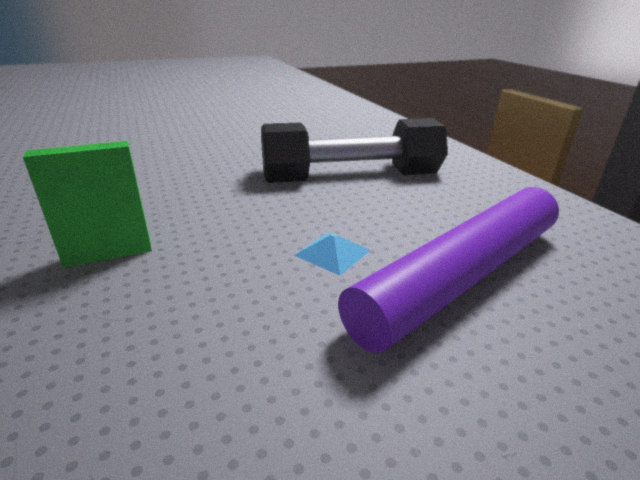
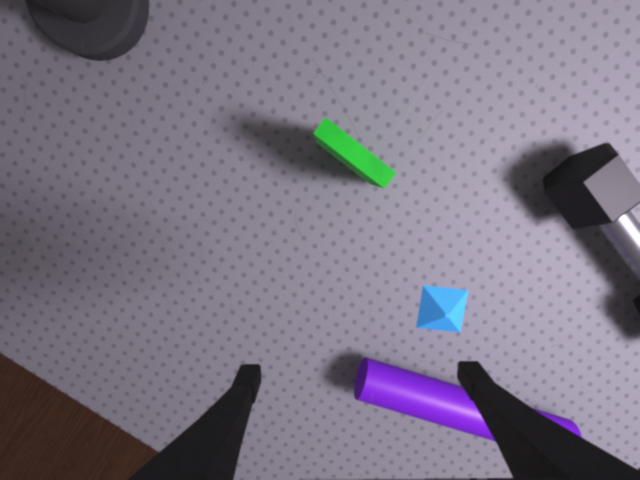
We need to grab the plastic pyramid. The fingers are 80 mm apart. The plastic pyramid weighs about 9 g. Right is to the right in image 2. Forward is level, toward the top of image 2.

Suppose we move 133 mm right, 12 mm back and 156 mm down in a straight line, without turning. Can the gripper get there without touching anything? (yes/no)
yes
